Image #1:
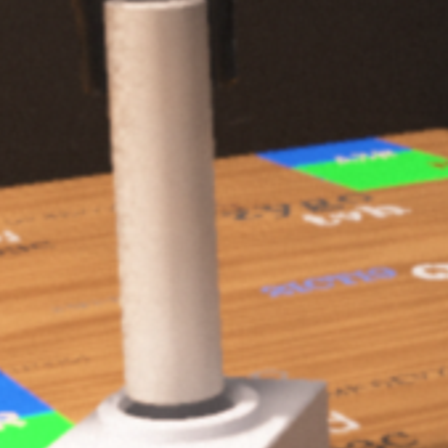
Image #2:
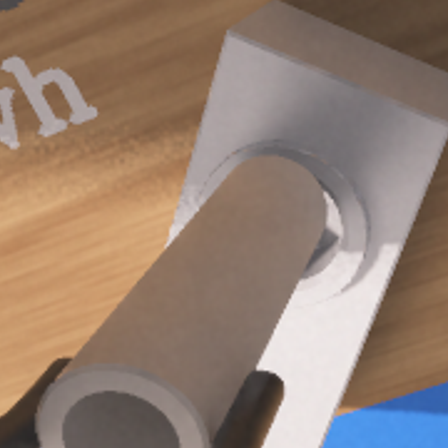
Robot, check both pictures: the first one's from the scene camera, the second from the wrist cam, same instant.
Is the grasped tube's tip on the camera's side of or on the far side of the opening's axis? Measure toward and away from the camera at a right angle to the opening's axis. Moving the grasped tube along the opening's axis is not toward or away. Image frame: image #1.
far side

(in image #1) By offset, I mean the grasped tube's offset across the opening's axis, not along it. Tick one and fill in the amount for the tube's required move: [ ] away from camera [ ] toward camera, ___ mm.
Toward camera, 6.1 mm

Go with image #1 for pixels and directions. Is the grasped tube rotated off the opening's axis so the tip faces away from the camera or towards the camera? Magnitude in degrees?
0°

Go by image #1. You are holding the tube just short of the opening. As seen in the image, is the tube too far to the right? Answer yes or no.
No

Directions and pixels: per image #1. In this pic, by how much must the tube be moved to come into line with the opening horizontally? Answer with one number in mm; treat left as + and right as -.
-1.1 mm
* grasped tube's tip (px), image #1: [174, 389]
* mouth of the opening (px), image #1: [179, 401]
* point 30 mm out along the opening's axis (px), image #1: [173, 288]
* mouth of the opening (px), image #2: [281, 230]
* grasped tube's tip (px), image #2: [273, 207]
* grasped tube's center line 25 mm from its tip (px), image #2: [248, 247]
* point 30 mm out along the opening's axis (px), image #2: [250, 279]
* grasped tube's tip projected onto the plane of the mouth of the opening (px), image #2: [275, 205]
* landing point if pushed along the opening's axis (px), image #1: [175, 394]

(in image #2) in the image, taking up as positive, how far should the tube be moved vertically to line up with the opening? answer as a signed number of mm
-6.2 mm
